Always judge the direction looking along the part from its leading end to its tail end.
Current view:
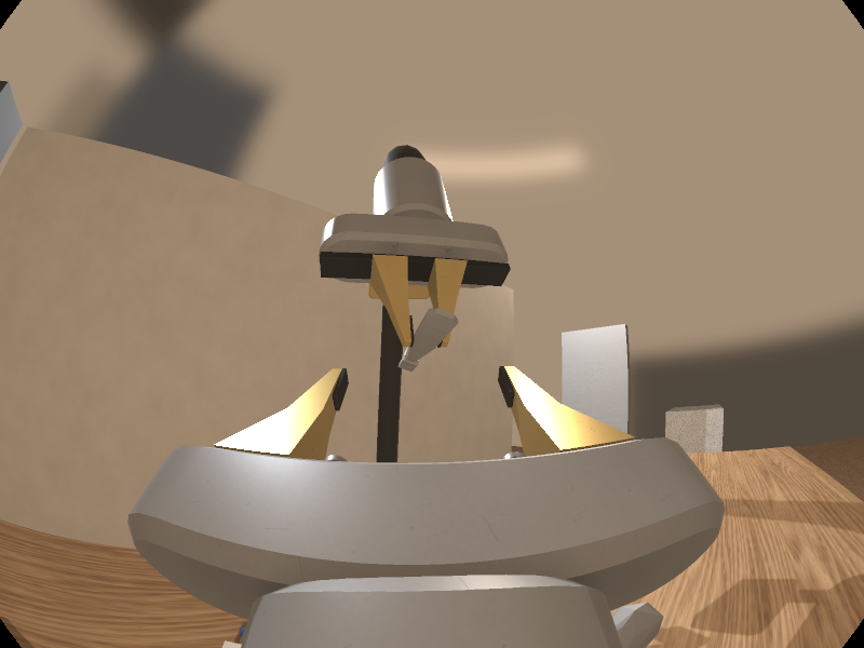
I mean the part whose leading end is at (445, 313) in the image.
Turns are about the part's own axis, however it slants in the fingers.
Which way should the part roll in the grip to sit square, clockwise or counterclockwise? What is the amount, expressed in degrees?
20° counterclockwise

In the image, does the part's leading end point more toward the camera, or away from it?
toward
